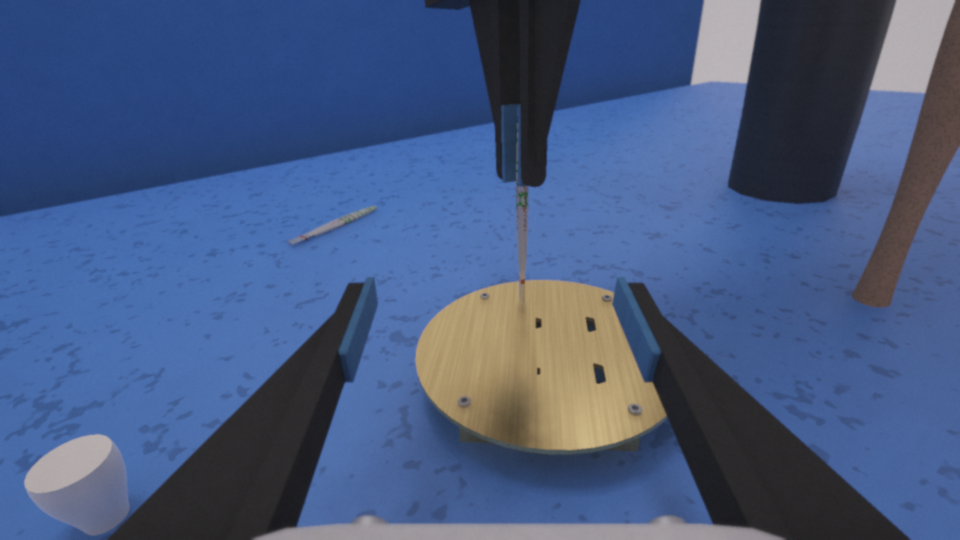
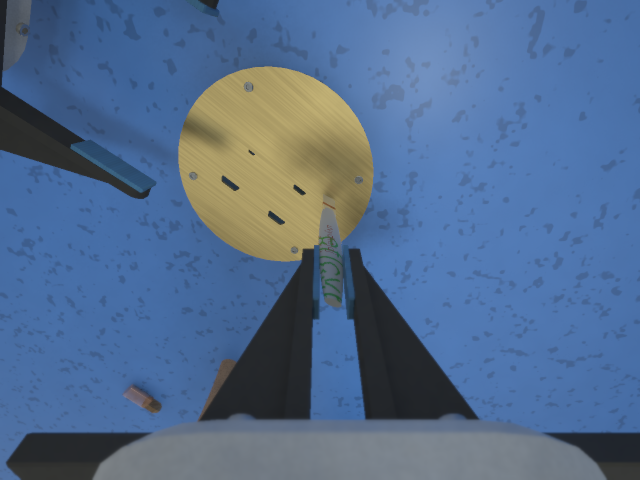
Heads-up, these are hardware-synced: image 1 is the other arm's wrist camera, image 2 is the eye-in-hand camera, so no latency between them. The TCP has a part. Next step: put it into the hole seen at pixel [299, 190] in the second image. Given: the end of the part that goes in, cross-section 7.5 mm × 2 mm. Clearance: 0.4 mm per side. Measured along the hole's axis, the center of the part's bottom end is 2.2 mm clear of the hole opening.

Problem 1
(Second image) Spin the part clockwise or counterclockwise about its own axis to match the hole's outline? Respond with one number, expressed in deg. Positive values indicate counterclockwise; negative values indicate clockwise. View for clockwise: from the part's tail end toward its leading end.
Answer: -8.5

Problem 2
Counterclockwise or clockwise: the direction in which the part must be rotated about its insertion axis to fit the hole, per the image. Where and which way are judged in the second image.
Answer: clockwise

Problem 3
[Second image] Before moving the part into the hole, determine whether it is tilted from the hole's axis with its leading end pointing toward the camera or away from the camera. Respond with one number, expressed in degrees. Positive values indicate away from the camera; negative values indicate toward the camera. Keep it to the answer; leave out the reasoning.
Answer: -2.5

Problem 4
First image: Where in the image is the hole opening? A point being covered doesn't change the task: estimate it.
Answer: [538, 322]

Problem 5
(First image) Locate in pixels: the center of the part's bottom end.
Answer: [522, 300]

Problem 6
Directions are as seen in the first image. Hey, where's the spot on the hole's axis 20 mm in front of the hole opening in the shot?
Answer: [539, 283]

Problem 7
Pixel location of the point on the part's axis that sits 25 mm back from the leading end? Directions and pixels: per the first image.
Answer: [522, 250]

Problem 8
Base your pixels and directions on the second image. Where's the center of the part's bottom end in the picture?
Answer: [327, 198]

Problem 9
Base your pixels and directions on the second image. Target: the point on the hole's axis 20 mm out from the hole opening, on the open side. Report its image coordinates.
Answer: [293, 203]

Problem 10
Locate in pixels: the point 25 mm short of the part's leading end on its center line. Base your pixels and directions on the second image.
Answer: [328, 220]

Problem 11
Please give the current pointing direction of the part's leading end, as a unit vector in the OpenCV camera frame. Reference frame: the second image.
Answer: [0.00, -0.53, 0.85]

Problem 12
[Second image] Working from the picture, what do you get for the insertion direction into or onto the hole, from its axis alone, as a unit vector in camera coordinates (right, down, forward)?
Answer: [0.09, -0.46, 0.88]

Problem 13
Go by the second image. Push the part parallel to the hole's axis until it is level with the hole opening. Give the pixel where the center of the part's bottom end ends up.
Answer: [328, 196]

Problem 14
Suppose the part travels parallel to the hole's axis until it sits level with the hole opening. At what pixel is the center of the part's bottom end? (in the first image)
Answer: [522, 304]

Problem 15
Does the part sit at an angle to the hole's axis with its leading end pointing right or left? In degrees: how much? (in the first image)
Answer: 0.1 degrees left

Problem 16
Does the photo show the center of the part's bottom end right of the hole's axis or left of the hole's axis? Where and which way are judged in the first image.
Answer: Left

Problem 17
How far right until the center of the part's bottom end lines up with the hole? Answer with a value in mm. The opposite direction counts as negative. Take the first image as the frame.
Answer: +7
